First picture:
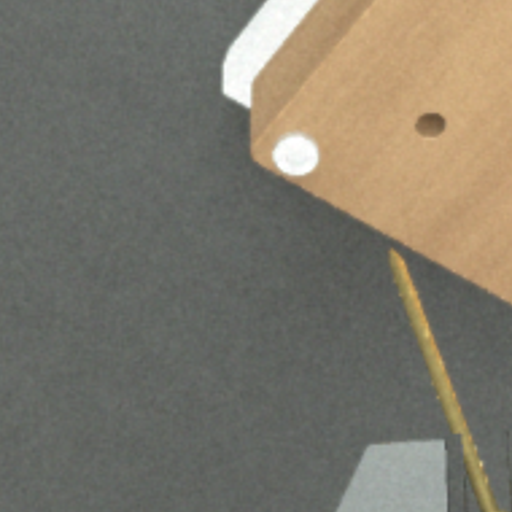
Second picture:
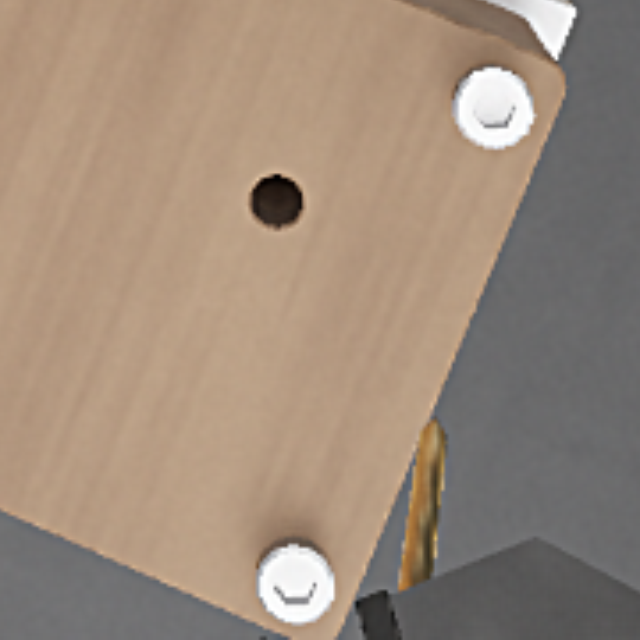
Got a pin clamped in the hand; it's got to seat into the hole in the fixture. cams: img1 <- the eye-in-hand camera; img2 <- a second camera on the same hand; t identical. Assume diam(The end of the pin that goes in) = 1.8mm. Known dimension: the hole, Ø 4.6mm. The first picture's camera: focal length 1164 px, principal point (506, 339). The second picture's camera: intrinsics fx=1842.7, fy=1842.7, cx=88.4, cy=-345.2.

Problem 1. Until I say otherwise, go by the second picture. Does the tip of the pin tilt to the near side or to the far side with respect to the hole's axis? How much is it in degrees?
Near side, 1.3 deg
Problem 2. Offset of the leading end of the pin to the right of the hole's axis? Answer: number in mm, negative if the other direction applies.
10
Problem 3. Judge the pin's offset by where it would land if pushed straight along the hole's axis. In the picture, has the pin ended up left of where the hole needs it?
No
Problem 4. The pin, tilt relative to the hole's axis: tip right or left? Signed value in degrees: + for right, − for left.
9.0
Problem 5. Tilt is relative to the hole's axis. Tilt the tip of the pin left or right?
Left
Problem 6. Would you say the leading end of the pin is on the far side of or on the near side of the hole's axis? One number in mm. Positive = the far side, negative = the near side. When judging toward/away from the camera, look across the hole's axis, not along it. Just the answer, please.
5
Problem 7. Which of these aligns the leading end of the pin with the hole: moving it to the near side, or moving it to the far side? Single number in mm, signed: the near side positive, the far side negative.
5
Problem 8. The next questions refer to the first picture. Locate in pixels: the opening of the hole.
(430, 126)
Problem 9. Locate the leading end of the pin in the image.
(391, 249)
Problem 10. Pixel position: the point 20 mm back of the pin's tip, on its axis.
(433, 362)
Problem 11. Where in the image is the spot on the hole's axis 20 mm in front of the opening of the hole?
(446, 210)
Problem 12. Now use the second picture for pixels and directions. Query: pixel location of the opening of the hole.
(276, 201)
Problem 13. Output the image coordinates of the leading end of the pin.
(435, 420)
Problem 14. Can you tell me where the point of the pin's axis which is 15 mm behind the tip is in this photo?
(421, 536)
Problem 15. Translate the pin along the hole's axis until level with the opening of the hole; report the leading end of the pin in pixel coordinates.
(396, 245)
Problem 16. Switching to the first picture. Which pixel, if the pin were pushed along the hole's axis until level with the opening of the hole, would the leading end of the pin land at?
(370, 92)
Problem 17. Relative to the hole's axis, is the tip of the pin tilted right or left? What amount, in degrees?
Left, 9.0 deg
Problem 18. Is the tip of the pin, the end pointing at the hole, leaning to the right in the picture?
No
